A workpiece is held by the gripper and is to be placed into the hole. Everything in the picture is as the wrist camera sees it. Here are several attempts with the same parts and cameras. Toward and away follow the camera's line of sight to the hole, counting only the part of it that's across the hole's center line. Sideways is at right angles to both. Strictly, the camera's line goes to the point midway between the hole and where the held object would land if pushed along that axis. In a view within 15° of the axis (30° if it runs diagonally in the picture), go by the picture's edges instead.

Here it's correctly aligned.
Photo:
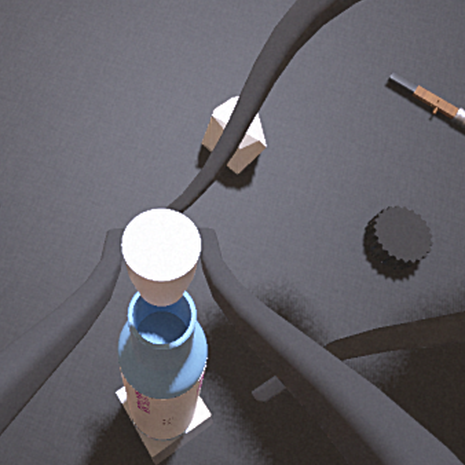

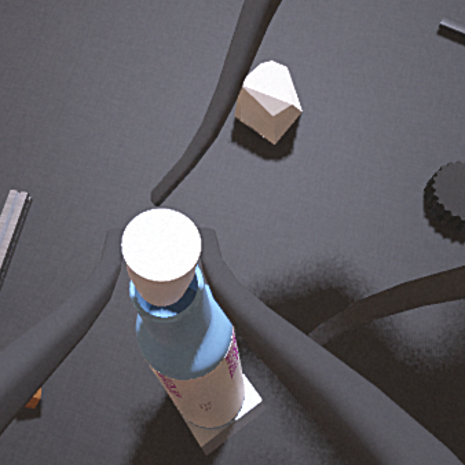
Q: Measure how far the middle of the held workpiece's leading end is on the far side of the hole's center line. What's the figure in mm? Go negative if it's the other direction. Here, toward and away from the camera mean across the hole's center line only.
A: -1.6
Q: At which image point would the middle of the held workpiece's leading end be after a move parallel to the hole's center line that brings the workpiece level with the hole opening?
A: [165, 290]

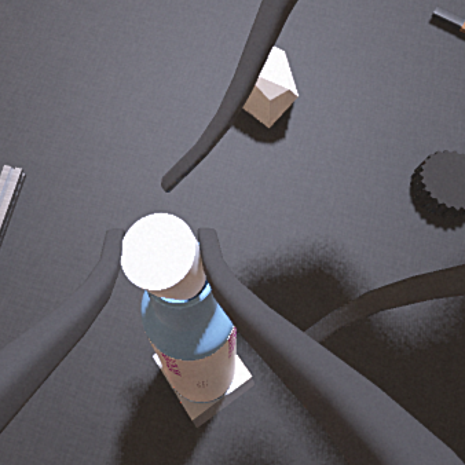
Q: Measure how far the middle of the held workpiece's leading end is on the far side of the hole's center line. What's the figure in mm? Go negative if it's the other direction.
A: -3.7
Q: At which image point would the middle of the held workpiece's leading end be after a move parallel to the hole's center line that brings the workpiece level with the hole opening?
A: [183, 283]

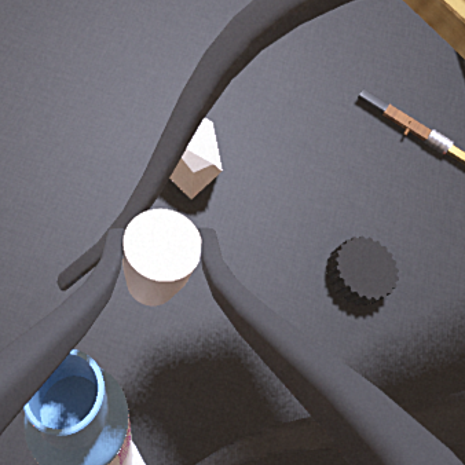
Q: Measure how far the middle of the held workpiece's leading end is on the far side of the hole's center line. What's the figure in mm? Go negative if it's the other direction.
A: 19.6
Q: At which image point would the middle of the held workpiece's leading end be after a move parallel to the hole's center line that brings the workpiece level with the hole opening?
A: [151, 296]

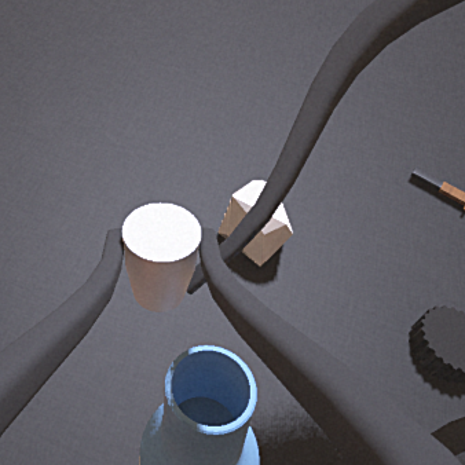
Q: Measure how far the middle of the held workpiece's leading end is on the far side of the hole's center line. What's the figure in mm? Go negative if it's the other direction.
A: 23.1
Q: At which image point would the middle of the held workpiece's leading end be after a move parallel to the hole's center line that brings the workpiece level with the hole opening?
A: [158, 294]

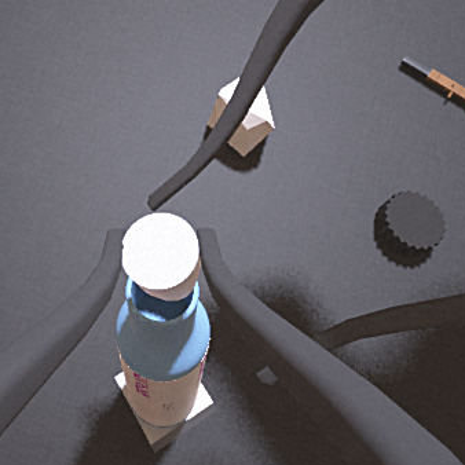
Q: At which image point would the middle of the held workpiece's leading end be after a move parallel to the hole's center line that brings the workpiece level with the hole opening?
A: [172, 289]

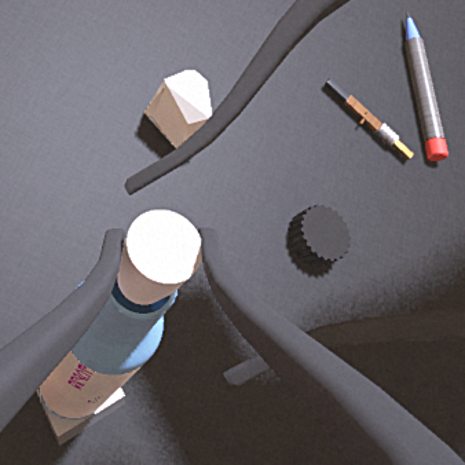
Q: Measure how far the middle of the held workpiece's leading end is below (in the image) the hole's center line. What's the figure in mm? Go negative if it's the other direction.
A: 0.0
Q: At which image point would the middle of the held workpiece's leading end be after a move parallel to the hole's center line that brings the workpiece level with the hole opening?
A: [142, 280]

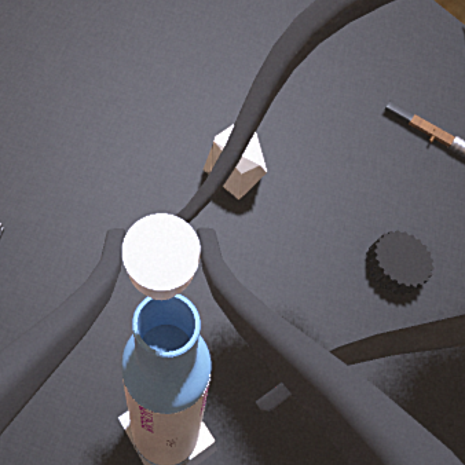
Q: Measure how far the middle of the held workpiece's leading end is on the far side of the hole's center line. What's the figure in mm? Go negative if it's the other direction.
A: 1.4
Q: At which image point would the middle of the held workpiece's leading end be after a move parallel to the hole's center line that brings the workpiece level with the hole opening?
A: [161, 318]
